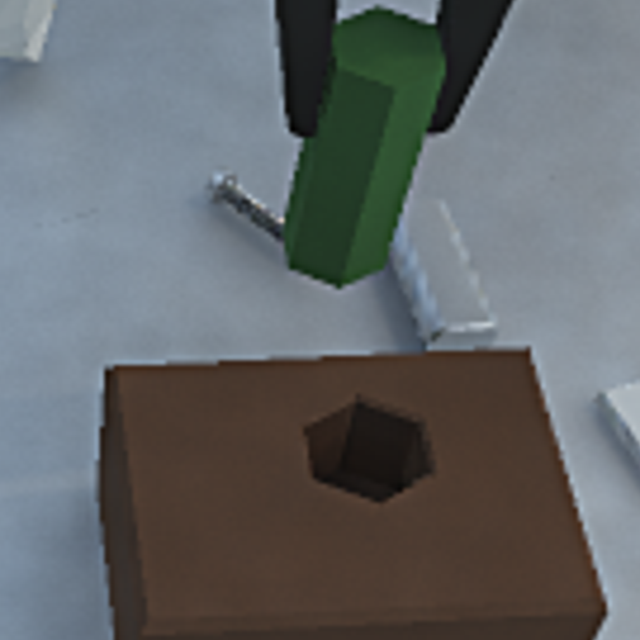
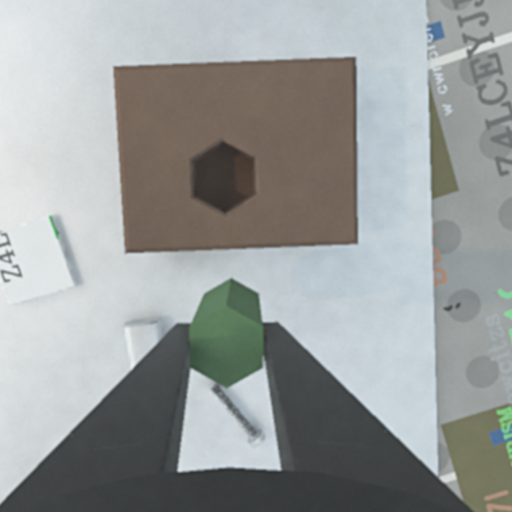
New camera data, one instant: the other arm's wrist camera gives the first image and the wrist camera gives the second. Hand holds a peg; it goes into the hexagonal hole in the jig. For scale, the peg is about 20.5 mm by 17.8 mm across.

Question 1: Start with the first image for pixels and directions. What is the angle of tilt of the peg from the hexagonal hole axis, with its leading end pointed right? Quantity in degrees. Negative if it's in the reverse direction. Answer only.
-3
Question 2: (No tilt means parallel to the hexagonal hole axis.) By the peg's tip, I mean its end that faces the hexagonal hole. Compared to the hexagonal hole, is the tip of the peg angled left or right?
Left.
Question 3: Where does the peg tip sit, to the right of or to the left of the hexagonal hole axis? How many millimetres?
Left, 14.2 mm
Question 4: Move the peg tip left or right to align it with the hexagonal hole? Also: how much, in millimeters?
Right, 14.2 mm
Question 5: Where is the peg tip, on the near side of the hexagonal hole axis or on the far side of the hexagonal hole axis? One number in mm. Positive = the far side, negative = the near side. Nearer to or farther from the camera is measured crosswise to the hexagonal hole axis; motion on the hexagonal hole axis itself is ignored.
39.7
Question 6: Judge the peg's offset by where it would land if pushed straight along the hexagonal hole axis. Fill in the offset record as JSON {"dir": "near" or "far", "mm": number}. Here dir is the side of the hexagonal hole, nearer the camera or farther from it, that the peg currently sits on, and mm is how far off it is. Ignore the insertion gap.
{"dir": "far", "mm": 39.7}
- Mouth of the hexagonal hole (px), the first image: x=367, y=447
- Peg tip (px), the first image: x=332, y=248
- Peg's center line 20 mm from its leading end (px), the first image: x=356, y=158
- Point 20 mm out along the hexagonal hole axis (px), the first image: x=390, y=363
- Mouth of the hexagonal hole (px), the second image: x=224, y=177
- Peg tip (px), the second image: x=231, y=309
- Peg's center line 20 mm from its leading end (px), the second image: x=229, y=324
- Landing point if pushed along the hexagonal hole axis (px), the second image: x=231, y=303
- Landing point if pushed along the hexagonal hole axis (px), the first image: x=326, y=279
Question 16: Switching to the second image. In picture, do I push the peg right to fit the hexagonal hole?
No
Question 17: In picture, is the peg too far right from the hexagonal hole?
Yes
